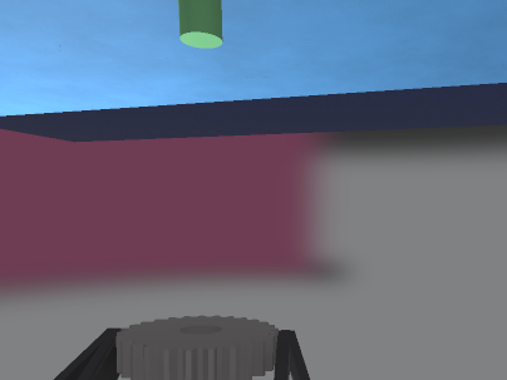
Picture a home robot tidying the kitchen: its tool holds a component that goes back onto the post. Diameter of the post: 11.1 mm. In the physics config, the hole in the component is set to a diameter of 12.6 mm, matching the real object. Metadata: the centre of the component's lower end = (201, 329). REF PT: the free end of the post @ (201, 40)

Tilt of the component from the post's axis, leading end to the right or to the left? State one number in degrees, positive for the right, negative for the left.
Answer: 2
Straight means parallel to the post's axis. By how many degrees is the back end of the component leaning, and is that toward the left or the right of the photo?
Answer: 2°, toward the left.
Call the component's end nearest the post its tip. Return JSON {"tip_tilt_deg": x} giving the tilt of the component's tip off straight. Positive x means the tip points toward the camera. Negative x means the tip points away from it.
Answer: {"tip_tilt_deg": -5}
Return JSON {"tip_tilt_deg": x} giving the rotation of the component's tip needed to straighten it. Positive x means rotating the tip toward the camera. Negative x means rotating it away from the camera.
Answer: {"tip_tilt_deg": 5}
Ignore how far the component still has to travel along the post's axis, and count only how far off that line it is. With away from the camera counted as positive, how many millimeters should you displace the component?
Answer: 3.3 mm
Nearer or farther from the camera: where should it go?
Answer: farther
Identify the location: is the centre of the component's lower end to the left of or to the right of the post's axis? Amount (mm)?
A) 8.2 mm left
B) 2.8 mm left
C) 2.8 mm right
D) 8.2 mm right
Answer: B
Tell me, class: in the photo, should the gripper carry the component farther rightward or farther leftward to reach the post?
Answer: It should carry it farther rightward.
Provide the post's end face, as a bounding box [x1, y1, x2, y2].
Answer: [180, 32, 222, 48]
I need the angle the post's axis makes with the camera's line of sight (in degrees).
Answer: 71
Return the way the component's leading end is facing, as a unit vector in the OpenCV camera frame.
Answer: [0.02, -1.00, -0.09]
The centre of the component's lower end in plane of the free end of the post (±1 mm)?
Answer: No
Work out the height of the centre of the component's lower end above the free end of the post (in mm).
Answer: 79.5
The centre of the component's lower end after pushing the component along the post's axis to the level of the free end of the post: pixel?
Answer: (190, 34)
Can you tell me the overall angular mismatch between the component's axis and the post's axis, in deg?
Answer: 6
